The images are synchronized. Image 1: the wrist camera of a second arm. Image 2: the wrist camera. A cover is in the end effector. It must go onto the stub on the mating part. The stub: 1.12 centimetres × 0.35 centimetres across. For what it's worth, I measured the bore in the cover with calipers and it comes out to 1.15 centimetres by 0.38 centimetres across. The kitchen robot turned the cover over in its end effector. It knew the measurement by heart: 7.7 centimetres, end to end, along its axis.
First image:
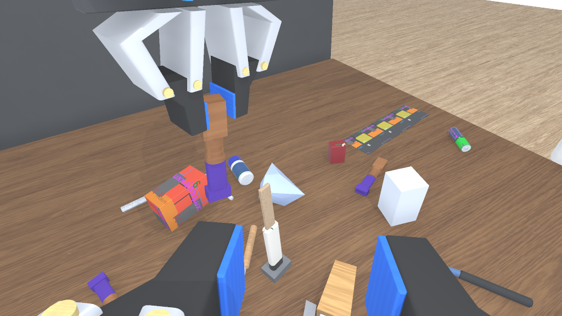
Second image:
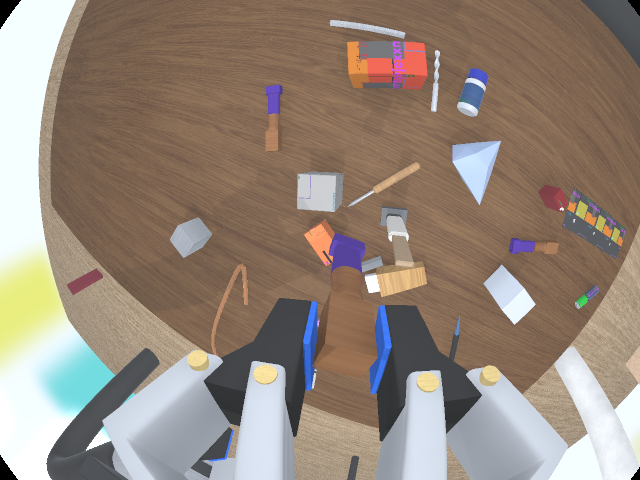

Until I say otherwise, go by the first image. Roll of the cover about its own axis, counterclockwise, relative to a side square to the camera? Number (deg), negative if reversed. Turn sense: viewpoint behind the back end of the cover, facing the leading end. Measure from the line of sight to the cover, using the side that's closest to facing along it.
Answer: 17
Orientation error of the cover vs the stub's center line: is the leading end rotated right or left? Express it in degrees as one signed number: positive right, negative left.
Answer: -9
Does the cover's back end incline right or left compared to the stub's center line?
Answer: Right
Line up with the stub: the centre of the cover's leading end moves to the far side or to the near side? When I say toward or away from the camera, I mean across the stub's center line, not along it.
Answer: Far side
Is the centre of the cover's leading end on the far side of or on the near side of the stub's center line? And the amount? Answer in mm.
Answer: Near side, 8 mm
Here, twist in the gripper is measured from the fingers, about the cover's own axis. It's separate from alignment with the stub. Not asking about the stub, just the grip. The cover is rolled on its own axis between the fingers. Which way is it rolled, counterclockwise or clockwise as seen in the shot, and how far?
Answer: Clockwise, 18°
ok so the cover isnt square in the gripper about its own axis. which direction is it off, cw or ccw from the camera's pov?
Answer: cw
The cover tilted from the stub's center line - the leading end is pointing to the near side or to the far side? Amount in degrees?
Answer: 0°
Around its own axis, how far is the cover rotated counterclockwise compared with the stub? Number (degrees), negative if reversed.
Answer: -18
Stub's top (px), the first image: [264, 186]
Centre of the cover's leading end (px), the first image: [218, 195]
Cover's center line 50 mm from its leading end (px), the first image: [213, 139]
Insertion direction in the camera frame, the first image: [0.07, 0.77, 0.63]
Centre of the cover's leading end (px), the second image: [347, 244]
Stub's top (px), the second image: [404, 264]
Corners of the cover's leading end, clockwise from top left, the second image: [335, 232], [364, 242], [358, 257], [329, 247]
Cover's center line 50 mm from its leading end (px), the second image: [346, 302]
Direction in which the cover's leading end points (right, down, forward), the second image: [0.09, -0.40, 0.91]
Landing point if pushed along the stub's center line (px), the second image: [349, 239]
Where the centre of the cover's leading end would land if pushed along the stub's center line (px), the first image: [221, 204]
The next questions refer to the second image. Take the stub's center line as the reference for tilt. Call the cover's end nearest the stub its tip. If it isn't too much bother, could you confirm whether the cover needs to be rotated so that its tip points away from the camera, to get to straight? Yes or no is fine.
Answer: Yes
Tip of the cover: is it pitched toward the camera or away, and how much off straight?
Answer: Toward, 5°
